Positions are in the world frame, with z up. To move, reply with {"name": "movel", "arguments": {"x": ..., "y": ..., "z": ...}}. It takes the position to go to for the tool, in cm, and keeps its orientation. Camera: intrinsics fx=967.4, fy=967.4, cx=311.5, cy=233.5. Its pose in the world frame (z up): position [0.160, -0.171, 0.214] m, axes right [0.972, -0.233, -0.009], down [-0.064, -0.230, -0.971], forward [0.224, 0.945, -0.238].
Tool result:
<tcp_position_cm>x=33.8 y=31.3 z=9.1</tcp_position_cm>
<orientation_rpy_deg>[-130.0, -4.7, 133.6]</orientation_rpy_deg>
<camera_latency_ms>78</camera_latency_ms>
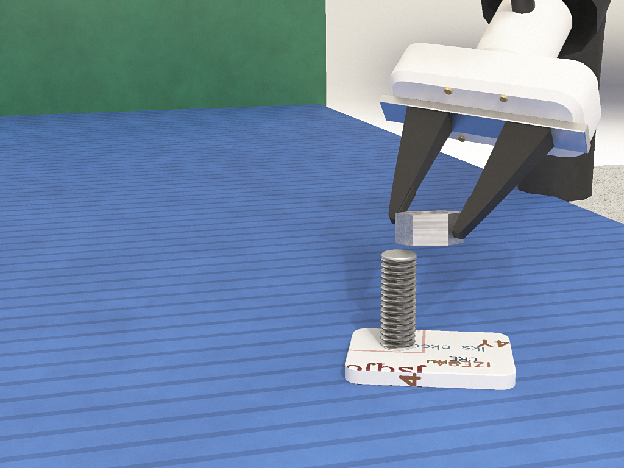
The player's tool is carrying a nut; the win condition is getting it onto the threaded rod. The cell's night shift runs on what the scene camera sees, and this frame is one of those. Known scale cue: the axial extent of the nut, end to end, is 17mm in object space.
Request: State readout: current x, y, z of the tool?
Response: x=33.8 y=31.3 z=9.1
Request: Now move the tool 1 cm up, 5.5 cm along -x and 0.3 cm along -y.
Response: {"name": "movel", "arguments": {"x": 28.3, "y": 31.0, "z": 10.1}}
